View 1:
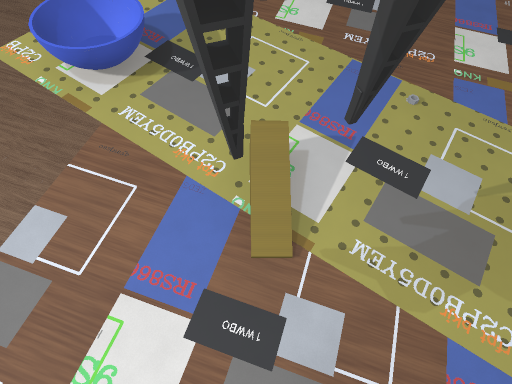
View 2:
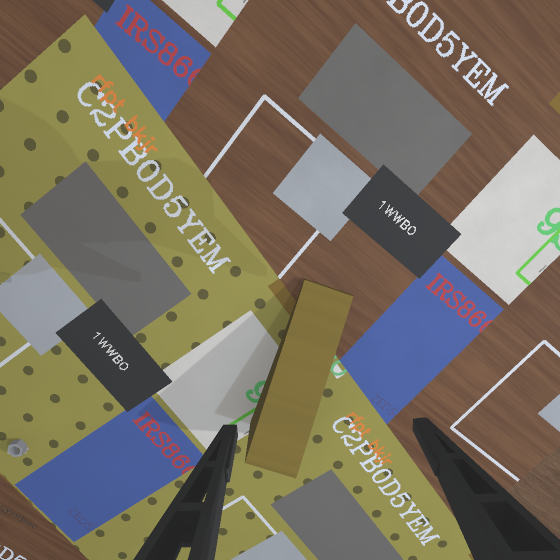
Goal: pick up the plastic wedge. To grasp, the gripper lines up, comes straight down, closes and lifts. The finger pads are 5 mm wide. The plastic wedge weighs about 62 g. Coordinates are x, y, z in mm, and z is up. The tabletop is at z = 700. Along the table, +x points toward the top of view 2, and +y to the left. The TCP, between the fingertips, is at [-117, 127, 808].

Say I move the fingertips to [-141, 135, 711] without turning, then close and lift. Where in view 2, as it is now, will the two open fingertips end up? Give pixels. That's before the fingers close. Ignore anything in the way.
[243, 364] and [346, 360]

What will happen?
It's held firmly, and lifts cleanly.

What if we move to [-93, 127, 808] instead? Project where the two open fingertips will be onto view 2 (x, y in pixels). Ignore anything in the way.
[235, 369] and [418, 362]

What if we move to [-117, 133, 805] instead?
[221, 423] and [391, 417]

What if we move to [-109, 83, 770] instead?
[345, 361] and [487, 355]

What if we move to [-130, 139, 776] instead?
[219, 411] and [359, 406]
